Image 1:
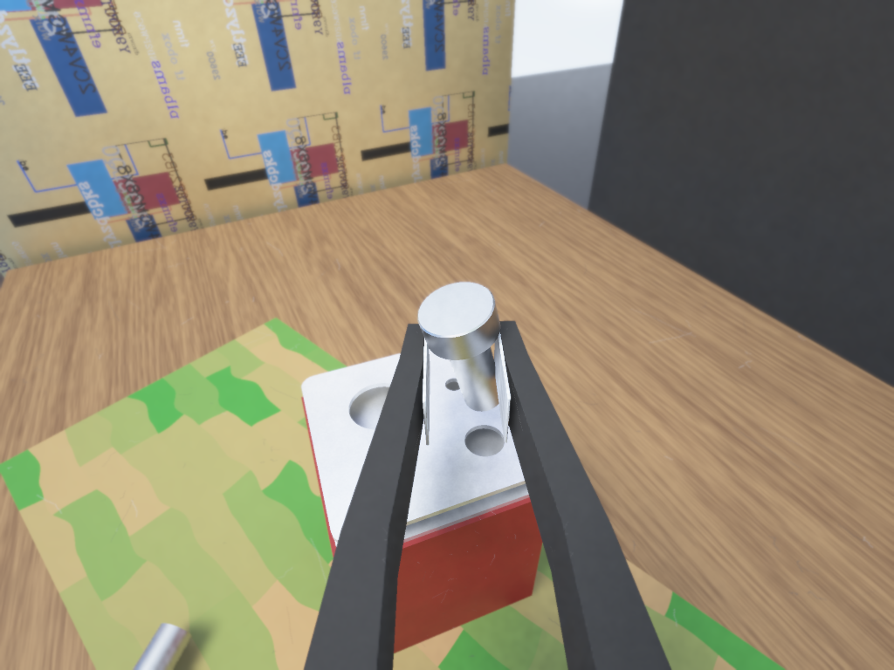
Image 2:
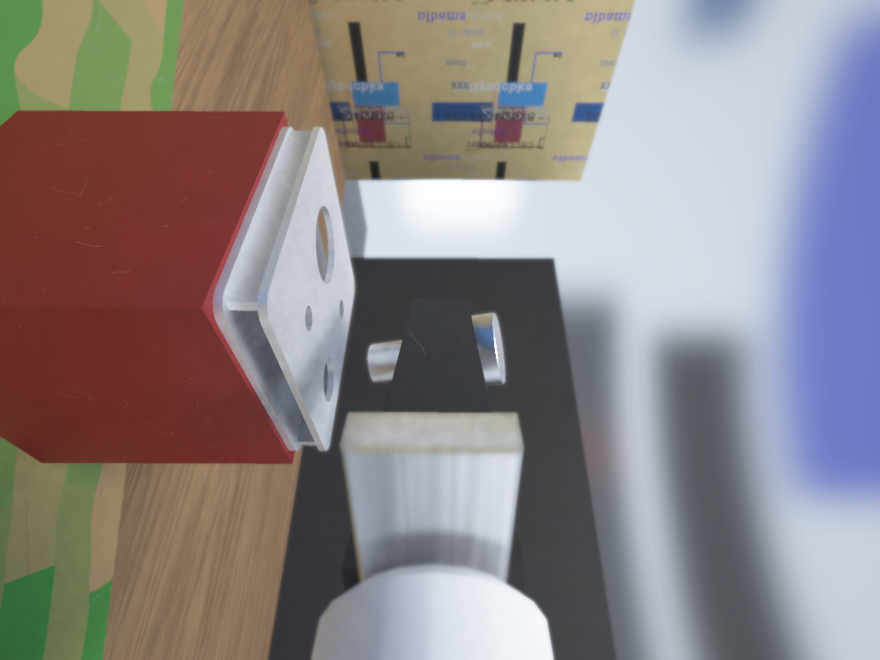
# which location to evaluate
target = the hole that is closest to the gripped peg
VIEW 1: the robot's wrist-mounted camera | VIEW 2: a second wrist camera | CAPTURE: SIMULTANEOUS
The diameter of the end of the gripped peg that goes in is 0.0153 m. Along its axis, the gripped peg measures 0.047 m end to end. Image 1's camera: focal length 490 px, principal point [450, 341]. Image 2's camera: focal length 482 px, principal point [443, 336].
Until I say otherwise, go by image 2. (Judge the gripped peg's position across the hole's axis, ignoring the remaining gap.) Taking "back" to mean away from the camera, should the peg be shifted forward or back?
forward
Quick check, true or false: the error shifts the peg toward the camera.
False
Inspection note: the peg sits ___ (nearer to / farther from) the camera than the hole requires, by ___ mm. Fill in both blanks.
Farther from, 7.7 mm
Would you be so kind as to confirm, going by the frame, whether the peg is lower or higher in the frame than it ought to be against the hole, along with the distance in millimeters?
Higher, 5.7 mm
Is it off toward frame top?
Yes
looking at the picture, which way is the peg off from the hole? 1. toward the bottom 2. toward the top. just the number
2
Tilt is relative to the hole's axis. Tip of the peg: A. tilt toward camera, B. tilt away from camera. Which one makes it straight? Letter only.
A
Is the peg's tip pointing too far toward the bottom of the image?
Yes
